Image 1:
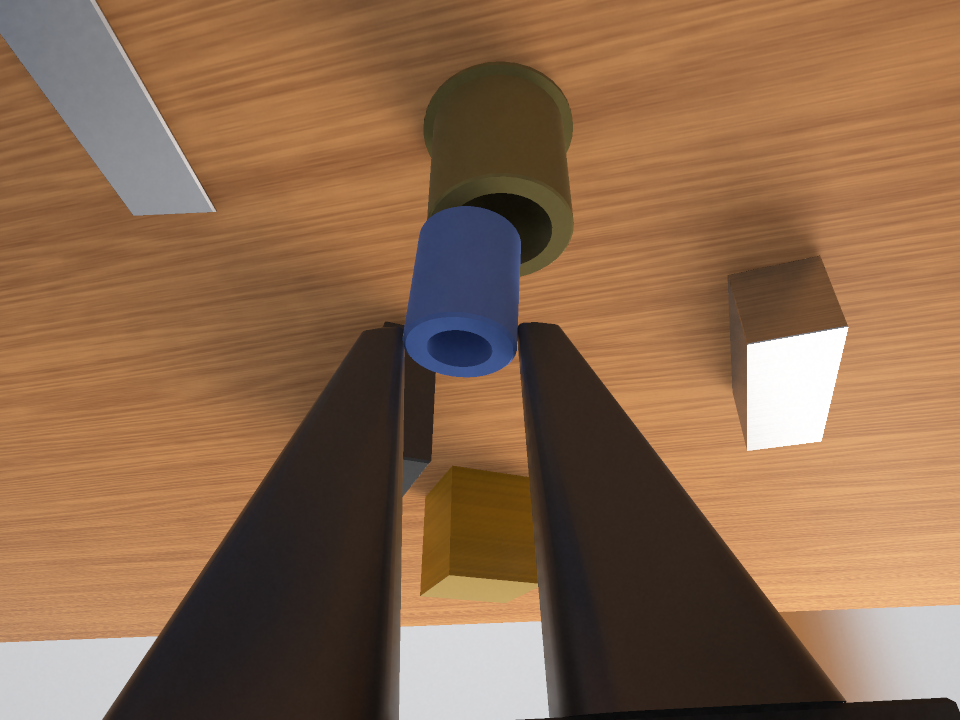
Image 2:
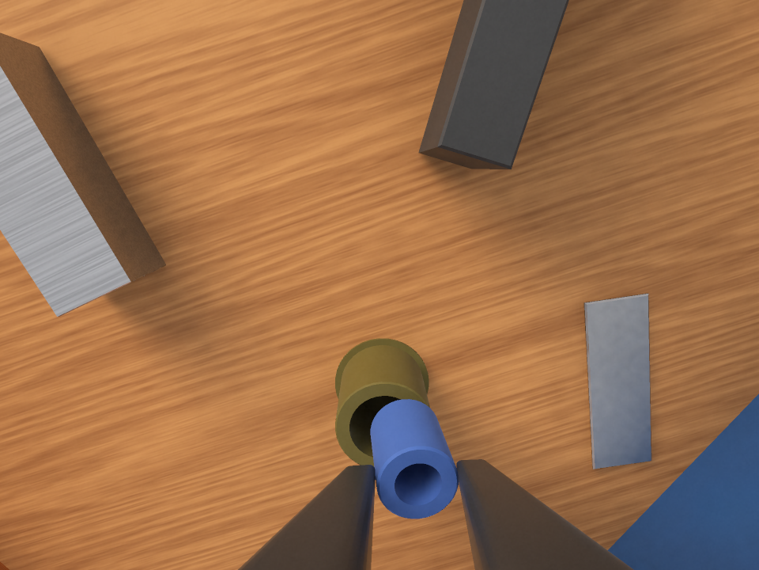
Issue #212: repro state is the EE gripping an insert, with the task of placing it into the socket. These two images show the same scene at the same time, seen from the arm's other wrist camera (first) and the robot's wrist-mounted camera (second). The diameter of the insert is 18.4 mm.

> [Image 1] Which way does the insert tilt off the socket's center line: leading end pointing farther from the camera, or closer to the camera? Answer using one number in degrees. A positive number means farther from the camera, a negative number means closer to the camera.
0
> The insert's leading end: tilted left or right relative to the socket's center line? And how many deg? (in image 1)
Right, 4°
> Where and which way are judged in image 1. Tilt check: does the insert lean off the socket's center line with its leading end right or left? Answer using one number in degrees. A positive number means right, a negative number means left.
4
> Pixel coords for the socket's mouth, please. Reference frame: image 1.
(499, 232)
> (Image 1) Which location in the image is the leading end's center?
(469, 244)
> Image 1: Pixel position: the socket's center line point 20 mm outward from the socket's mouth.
(501, 321)
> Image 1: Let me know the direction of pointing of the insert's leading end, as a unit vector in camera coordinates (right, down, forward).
[0.07, -0.84, 0.54]
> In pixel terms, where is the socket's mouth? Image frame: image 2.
(384, 427)
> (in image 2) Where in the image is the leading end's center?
(404, 430)
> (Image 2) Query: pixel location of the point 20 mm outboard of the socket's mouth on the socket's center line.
(386, 473)
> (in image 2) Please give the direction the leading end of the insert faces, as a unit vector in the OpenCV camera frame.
[-0.08, -0.23, 0.97]
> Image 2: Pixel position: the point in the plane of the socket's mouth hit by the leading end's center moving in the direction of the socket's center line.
(404, 425)
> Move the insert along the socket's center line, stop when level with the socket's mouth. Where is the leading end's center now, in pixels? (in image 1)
(470, 233)
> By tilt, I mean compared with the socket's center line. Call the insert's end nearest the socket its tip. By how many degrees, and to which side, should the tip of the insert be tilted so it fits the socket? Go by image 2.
4° to the right
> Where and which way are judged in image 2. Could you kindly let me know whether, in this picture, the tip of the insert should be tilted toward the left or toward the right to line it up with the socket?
The tip should be tilted toward the right.
